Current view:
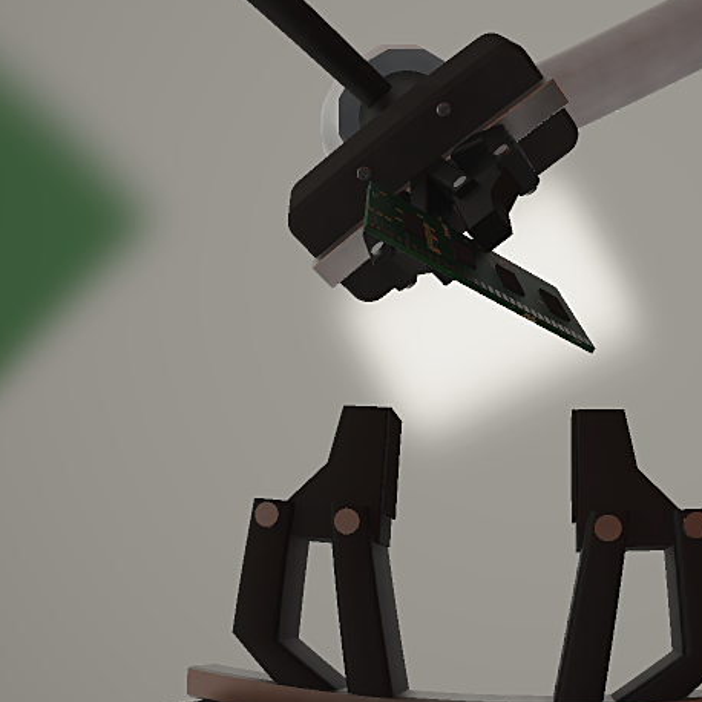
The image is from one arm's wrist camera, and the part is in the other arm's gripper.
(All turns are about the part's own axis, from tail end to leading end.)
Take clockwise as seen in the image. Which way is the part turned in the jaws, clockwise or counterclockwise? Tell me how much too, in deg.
Counterclockwise, 20.0°
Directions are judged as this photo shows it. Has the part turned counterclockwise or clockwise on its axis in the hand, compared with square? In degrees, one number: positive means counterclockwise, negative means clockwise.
20.0
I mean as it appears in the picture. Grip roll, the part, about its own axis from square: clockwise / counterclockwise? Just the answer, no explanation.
Counterclockwise
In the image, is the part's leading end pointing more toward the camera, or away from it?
Toward
